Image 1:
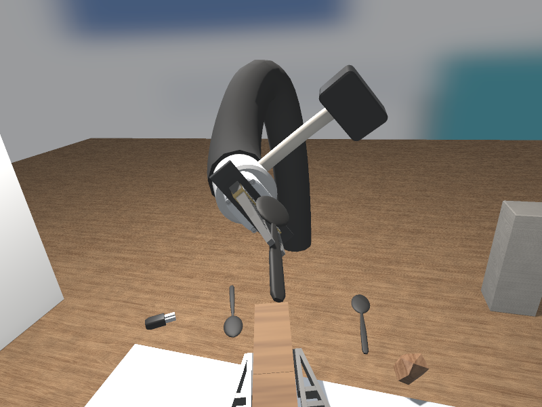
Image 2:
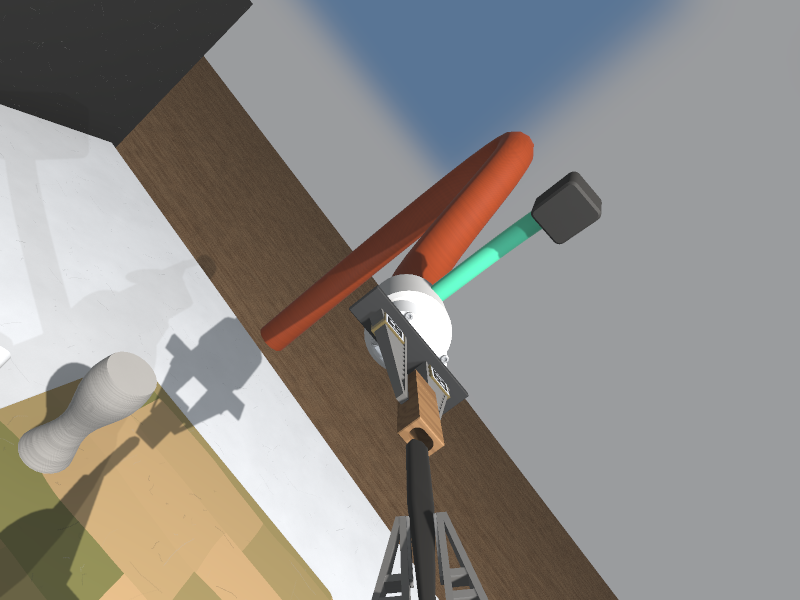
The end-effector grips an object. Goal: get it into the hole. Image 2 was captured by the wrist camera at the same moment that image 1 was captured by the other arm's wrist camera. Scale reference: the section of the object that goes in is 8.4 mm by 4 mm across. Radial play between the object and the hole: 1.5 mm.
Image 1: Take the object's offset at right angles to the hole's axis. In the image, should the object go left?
Yes
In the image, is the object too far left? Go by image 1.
No
